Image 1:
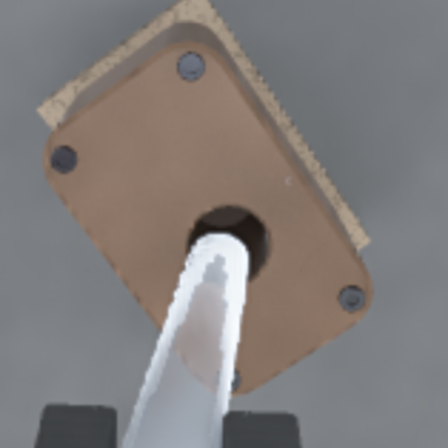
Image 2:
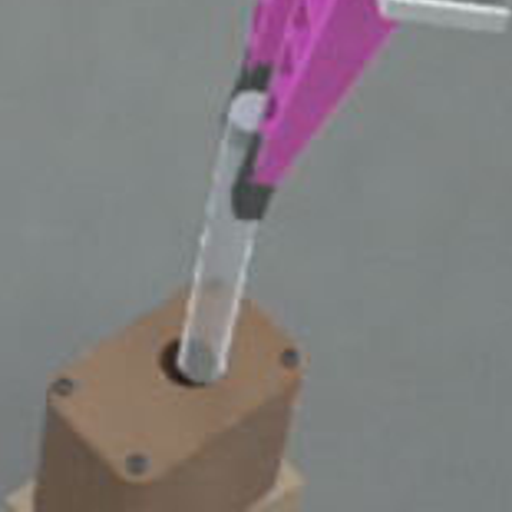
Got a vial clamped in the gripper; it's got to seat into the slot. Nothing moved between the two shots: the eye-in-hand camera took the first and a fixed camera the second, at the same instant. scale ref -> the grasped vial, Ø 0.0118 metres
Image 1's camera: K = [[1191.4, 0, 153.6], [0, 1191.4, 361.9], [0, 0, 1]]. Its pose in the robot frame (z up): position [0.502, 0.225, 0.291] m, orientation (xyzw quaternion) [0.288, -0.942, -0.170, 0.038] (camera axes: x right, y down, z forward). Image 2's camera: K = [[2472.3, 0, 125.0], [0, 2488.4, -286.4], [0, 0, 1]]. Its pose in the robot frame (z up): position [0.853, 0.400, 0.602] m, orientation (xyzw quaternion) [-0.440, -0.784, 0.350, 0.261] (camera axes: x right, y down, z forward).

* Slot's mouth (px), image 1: (228, 246)
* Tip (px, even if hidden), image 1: (218, 262)
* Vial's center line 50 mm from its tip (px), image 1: (198, 344)
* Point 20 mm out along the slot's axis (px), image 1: (232, 275)
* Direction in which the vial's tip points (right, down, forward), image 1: [0.11, -0.33, 0.94]
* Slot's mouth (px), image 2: (188, 361)
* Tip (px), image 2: (200, 365)
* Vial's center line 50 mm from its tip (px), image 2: (224, 254)
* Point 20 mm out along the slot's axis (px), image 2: (197, 313)
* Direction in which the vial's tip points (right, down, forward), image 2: [-0.10, 0.72, 0.68]
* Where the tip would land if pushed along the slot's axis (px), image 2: (200, 367)
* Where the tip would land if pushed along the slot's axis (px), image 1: (218, 260)

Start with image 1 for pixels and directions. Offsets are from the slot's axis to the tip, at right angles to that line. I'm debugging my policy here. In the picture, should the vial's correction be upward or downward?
Upward

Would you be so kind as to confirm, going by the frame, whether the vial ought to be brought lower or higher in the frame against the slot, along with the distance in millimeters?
Higher, 3 mm

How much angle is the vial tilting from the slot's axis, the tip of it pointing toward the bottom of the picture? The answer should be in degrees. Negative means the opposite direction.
1

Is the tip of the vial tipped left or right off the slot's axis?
Right

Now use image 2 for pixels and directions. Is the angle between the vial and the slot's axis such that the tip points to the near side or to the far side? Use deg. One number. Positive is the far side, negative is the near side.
5

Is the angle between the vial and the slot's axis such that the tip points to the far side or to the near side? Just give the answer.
Far side
